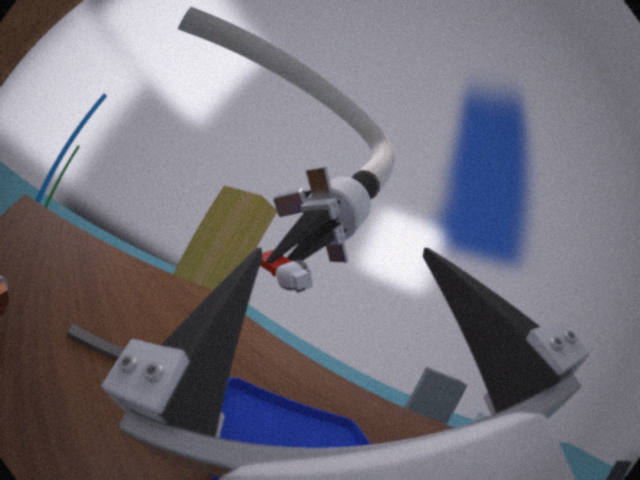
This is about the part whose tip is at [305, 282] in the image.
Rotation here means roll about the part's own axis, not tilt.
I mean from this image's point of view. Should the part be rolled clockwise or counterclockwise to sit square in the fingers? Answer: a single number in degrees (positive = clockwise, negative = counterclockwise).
-10
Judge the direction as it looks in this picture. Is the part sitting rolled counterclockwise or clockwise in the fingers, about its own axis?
Clockwise
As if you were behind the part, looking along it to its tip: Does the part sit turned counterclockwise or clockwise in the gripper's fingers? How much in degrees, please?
10° counterclockwise
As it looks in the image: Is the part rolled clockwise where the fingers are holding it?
Yes
